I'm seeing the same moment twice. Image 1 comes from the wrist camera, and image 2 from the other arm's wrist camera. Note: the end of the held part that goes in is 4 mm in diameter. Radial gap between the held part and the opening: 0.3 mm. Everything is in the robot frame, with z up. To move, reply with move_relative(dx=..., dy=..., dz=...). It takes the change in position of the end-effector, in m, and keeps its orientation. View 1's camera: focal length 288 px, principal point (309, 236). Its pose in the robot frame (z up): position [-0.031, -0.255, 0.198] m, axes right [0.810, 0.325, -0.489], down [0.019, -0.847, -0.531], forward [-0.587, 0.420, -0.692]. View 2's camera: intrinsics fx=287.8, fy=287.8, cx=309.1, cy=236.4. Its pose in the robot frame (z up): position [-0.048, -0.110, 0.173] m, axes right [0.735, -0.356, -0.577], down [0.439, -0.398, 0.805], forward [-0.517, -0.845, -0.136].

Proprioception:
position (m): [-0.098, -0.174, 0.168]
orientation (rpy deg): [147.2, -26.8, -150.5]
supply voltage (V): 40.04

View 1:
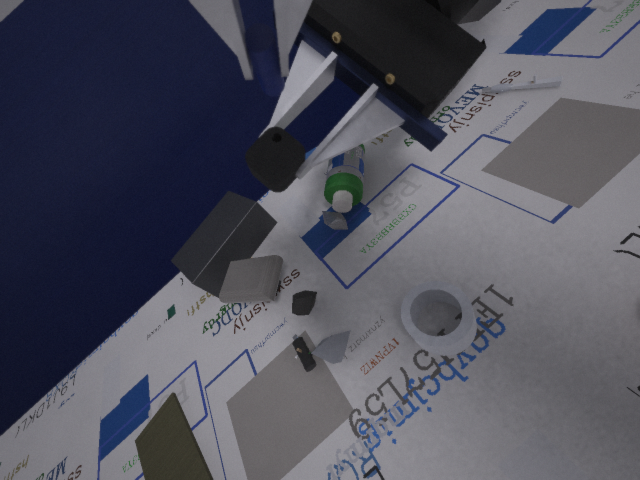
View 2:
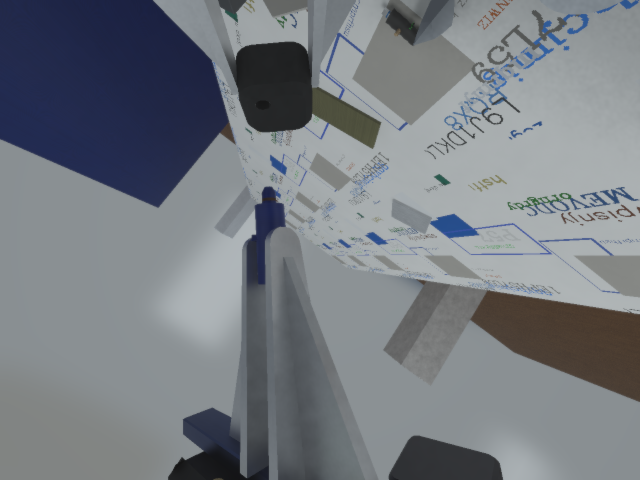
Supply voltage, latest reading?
40.04 V
